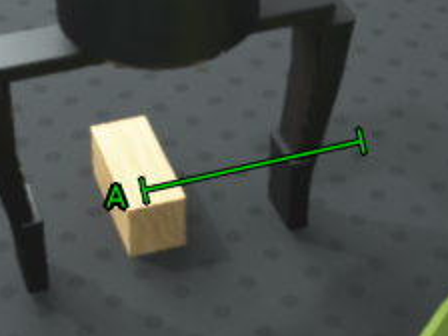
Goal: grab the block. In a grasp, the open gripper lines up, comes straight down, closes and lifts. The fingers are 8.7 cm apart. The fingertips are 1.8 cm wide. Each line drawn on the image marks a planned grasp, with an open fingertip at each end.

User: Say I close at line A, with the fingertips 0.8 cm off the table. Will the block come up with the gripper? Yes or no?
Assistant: No
